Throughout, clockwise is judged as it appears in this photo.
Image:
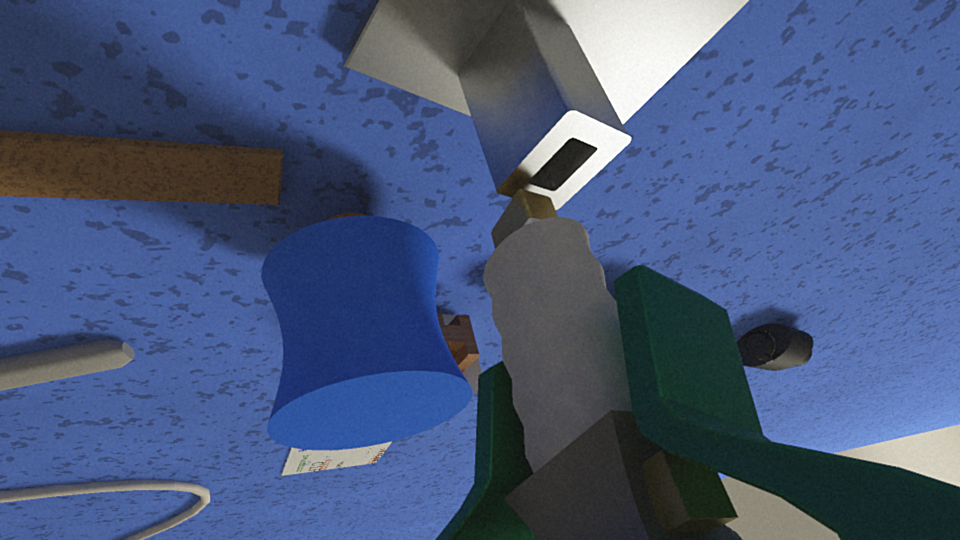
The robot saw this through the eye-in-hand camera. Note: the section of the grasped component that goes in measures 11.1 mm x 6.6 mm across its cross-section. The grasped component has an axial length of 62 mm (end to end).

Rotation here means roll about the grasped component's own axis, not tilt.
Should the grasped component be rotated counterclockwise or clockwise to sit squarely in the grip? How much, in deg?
clockwise, 6 deg
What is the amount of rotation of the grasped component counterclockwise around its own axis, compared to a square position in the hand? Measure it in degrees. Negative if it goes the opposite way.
6
